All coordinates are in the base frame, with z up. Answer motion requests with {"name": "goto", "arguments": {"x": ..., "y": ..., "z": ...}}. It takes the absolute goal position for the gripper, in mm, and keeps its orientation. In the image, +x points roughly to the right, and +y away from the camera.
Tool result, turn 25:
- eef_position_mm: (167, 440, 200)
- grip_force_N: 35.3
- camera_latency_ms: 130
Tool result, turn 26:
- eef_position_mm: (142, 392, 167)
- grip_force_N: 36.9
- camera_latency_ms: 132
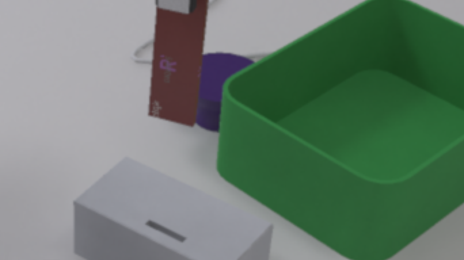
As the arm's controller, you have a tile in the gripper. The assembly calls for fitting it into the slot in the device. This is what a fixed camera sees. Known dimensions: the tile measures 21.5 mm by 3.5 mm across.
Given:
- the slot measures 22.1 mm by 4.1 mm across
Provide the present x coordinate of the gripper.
142

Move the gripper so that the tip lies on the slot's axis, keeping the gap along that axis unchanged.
{"name": "goto", "arguments": {"x": 142, "y": 392, "z": 167}}

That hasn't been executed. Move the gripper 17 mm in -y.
{"name": "goto", "arguments": {"x": 142, "y": 375, "z": 167}}

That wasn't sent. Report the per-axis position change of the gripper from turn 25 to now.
(-25, -48, -33)
